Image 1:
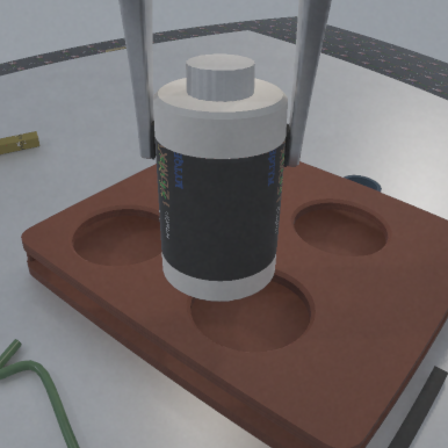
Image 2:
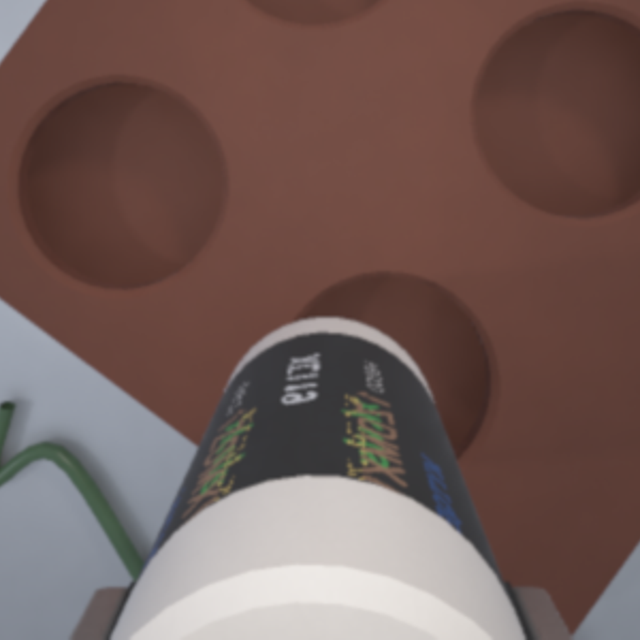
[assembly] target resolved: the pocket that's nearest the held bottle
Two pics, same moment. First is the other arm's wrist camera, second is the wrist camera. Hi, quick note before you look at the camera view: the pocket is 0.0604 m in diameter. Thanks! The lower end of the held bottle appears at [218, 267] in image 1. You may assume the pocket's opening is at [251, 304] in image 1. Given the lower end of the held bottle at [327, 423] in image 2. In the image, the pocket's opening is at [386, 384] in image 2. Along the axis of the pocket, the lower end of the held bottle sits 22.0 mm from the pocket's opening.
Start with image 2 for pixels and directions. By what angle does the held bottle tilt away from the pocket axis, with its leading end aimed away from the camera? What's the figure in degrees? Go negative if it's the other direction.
1.3

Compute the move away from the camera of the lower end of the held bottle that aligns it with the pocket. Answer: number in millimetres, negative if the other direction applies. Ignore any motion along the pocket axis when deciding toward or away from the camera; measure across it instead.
2.1
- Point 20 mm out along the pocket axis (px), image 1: [254, 273]
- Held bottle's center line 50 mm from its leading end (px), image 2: [322, 580]
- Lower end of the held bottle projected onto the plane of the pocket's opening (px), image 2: [327, 383]
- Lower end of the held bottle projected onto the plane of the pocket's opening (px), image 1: [217, 302]
